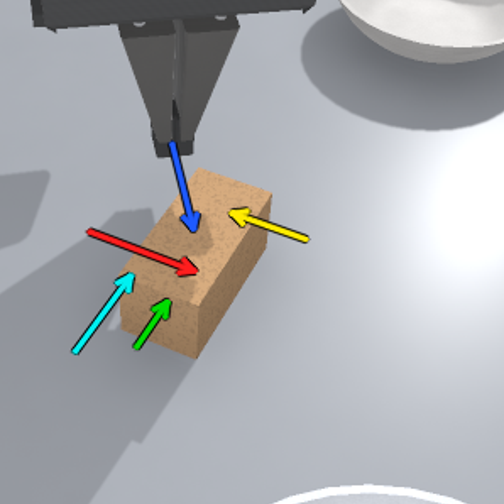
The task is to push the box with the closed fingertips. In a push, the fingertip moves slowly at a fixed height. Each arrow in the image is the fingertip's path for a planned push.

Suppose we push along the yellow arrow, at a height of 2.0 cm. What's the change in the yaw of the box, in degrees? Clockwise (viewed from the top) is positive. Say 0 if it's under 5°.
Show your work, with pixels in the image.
The push goes from (306, 239) to (232, 213).
In the image, it goes mostly left.
The center of mass is at (197, 260).
The push's line passes above the center of mass.
Pushing left, above the center of mass, turns it counterclockwise.
Answer: -31
